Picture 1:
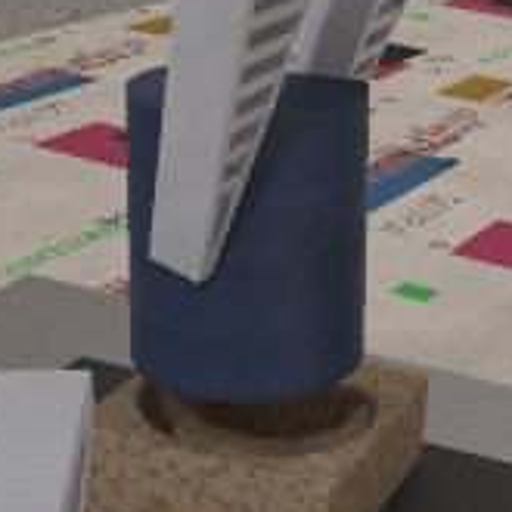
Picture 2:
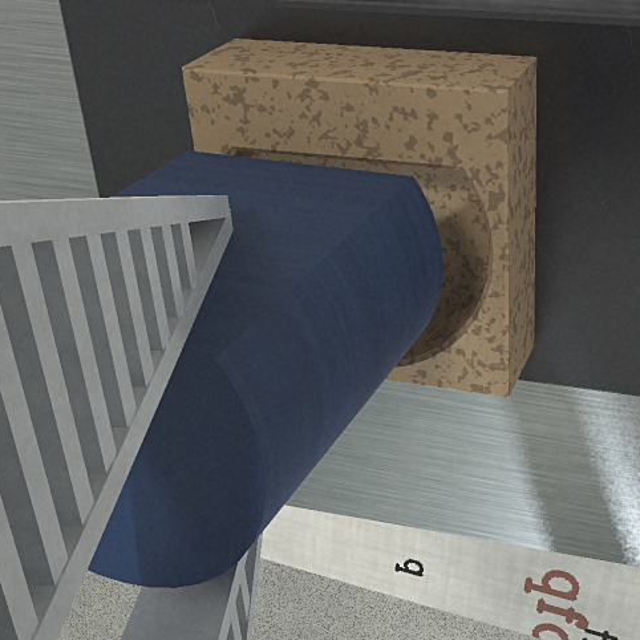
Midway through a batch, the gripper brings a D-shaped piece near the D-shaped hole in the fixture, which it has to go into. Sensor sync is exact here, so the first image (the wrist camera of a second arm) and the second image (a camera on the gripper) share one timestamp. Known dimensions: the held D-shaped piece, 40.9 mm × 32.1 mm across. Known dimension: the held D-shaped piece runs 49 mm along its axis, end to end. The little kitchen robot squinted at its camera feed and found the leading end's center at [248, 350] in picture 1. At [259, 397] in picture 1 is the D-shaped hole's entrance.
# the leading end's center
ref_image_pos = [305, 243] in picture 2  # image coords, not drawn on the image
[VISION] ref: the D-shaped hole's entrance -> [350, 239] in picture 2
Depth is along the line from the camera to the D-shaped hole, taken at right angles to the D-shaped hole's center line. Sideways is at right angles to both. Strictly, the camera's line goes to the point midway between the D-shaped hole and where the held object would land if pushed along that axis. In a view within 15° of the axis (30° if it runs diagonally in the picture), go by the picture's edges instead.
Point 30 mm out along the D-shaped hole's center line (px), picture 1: [268, 238]
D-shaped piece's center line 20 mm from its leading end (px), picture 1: [248, 244]
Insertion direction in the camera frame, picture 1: [-0.07, 0.96, 0.27]
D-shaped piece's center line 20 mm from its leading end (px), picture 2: [231, 307]
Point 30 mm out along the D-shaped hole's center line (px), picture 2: [257, 338]
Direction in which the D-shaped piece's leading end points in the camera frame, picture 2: [0.33, -0.48, 0.81]
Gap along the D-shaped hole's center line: 7.2 mm
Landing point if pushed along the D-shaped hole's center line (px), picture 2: [325, 222]
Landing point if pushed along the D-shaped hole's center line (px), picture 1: [246, 387]

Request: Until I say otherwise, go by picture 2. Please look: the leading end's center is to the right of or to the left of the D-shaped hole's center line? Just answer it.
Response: Left

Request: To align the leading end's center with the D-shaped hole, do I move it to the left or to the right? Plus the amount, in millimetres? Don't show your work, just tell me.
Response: 4.2 mm right

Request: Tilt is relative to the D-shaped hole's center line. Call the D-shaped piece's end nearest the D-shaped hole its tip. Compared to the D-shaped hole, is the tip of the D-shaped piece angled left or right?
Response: Right.

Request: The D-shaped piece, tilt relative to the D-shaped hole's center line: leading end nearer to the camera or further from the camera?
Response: Nearer

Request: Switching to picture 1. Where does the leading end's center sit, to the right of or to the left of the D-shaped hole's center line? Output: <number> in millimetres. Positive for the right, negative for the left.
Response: -2.4

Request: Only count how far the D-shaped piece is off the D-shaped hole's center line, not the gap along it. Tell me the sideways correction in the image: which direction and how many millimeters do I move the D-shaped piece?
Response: Right, 2.4 mm
